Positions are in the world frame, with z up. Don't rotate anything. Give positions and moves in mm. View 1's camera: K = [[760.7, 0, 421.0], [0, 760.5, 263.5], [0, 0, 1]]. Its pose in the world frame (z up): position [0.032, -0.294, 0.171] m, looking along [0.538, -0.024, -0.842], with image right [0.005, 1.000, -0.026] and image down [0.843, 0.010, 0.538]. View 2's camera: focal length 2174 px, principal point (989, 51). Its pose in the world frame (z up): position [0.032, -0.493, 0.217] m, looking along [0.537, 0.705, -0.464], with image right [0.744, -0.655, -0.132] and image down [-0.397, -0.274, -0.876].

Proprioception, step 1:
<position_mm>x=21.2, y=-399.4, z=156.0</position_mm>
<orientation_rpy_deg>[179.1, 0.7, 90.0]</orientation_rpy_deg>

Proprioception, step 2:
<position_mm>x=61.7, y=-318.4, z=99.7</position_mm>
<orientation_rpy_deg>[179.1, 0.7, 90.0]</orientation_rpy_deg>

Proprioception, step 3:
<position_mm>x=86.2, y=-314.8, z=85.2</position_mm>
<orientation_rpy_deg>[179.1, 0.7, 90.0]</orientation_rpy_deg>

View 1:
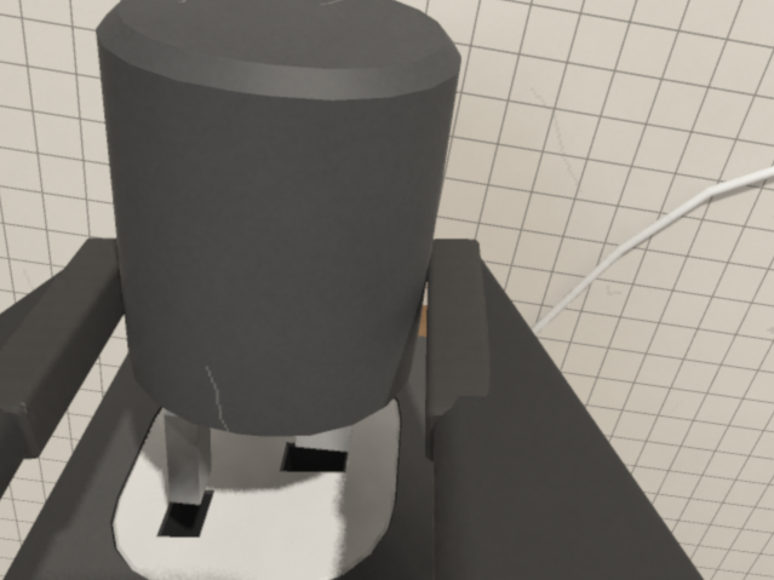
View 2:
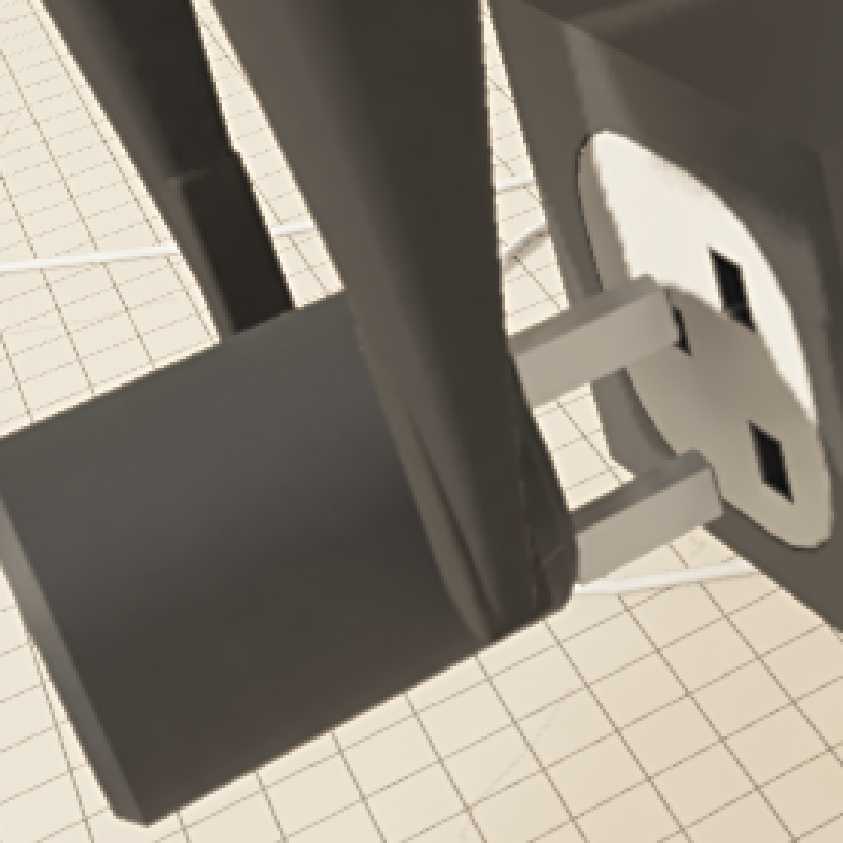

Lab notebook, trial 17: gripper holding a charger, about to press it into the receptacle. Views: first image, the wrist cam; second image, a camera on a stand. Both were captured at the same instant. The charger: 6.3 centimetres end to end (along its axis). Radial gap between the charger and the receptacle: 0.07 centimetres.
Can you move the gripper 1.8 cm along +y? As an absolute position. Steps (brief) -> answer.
Now at x=86.2, y=-314.8, z=85.2
Move by x=0.0, y=18.0, z=0.0
x: 86.2 + 0.0 = 86.2
y: -314.8 + 18.0 = -296.8
z: 85.2 + 0.0 = 85.2
Answer: x=86.2, y=-296.8, z=85.2
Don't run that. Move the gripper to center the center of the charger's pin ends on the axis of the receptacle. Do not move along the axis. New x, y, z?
x=86.2, y=-316.6, z=84.5
